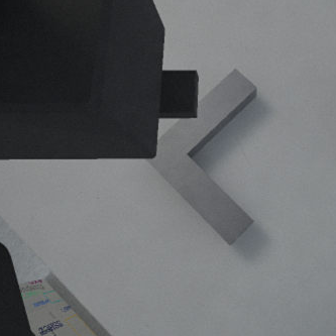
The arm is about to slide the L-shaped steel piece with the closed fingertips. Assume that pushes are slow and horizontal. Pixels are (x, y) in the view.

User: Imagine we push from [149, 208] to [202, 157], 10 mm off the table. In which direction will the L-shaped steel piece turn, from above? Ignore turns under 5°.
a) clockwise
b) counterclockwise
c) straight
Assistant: c
